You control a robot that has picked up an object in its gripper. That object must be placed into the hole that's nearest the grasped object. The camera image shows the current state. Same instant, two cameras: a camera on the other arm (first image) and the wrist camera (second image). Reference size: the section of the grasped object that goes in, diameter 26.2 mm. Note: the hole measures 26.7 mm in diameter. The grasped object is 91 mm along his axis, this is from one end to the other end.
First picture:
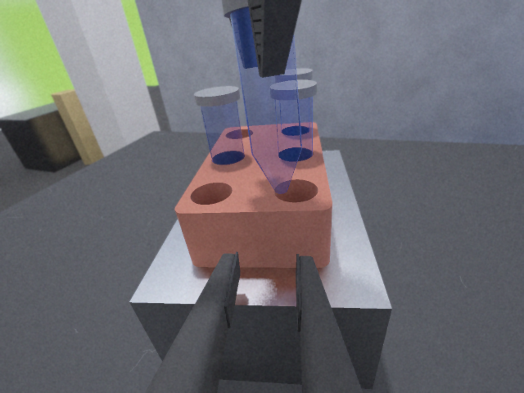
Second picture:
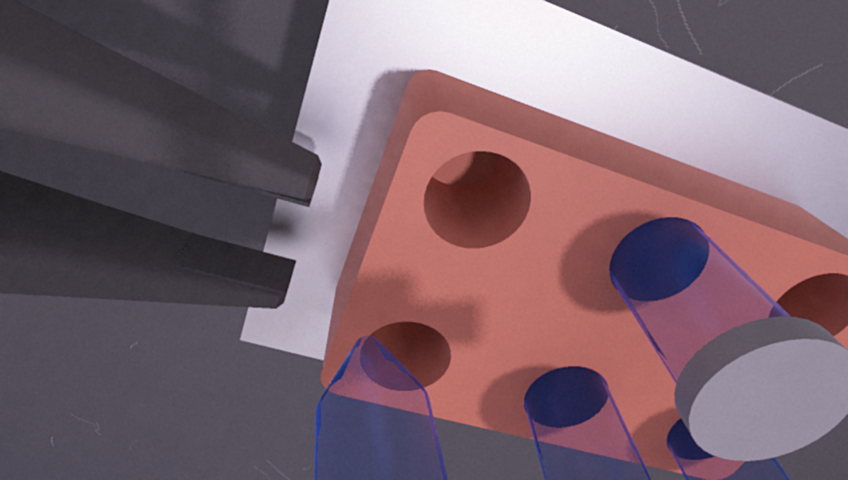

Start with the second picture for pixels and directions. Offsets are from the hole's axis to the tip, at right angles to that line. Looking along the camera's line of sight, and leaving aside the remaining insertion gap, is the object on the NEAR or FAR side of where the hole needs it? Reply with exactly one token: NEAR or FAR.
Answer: NEAR

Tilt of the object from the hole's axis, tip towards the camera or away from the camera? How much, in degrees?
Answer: away, 1 deg

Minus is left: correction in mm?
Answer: 10.8 mm

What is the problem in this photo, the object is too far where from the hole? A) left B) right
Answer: A

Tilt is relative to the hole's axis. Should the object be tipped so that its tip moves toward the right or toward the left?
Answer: Its tip should move toward the right.

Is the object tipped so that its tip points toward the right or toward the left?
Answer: Its tip points toward the left.
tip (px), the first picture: (281, 191)
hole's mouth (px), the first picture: (295, 190)
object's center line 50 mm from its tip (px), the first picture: (270, 97)
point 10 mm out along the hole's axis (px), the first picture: (295, 175)
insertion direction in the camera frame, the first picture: [0.10, 0.84, 0.53]
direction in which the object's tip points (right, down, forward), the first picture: [0.13, 0.89, 0.44]
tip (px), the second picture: (366, 345)
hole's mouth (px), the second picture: (405, 357)
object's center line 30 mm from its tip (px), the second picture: (376, 434)
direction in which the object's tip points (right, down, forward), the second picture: [-0.16, -0.48, 0.86]
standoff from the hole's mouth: 8.1 mm
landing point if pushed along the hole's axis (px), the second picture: (368, 326)
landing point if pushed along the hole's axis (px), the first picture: (282, 203)
